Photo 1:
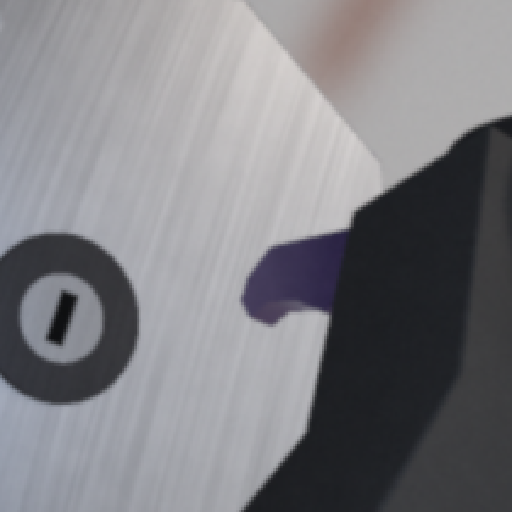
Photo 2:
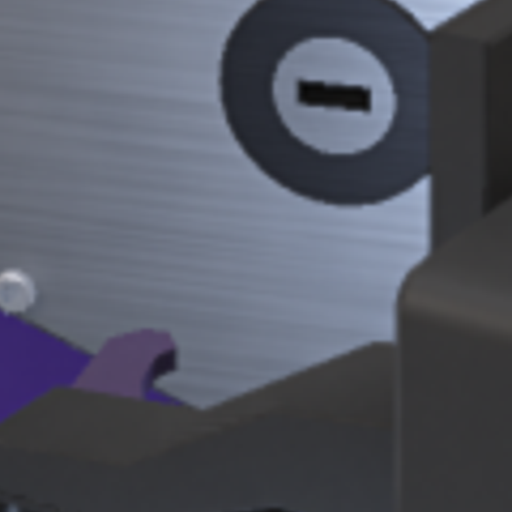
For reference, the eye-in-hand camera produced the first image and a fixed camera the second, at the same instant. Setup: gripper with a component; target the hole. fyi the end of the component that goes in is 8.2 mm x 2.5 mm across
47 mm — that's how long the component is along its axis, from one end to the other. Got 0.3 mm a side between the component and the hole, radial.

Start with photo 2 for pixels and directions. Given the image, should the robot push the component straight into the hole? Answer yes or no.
Yes. It's lined up and straight, so push it straight in.
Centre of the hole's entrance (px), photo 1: [62, 318]
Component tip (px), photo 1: [254, 293]
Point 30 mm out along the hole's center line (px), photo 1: [125, 310]
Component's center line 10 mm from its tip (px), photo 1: [308, 285]
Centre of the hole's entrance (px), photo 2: [333, 95]
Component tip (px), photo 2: [157, 341]
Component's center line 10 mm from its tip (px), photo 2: [126, 383]
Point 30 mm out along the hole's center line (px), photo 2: [259, 198]
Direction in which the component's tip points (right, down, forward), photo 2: [0.38, -0.28, 0.88]
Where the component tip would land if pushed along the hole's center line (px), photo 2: [334, 97]
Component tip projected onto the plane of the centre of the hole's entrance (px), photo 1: [60, 318]
